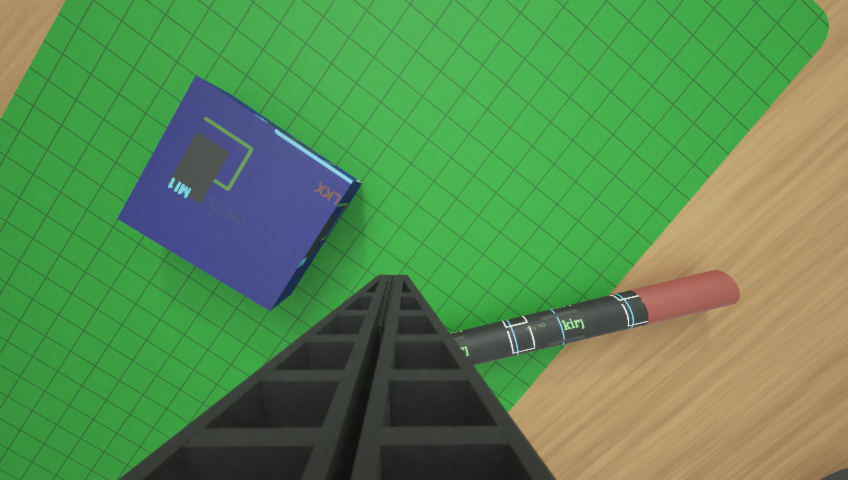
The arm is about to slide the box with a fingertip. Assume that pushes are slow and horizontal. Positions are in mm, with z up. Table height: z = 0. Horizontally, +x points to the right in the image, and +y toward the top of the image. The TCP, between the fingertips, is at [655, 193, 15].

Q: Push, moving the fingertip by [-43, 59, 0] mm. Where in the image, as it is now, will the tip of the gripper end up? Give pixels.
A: [280, 142]

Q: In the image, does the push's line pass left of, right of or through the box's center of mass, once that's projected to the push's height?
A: Right of it

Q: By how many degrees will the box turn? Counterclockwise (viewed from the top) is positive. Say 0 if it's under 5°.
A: 43

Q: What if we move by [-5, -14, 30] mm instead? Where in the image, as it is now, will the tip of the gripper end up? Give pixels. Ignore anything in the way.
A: [369, 354]
